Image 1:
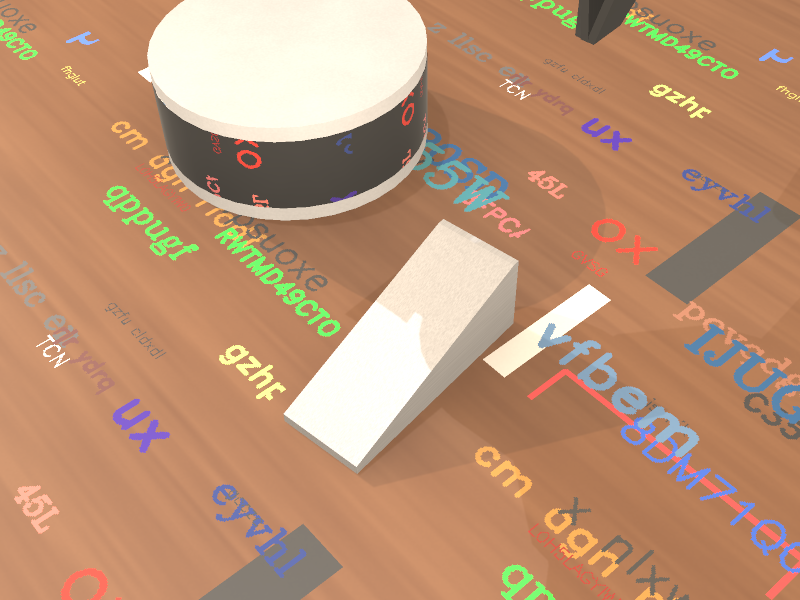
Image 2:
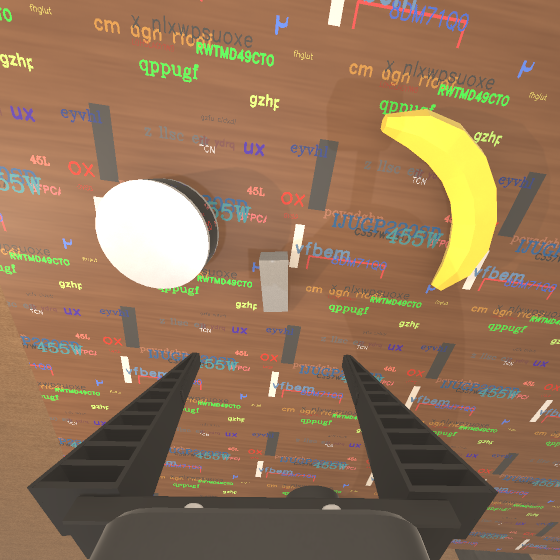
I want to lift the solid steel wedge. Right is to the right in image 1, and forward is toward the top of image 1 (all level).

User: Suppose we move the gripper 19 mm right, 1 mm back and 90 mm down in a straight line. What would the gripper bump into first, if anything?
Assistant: Nothing
